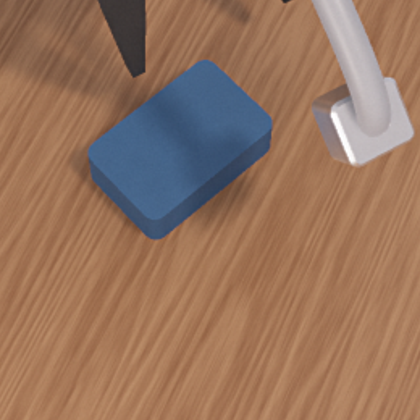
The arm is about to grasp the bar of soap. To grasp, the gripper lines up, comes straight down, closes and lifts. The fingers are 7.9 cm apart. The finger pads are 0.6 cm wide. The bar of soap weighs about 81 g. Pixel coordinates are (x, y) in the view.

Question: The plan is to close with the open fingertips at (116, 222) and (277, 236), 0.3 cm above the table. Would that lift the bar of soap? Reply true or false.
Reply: false
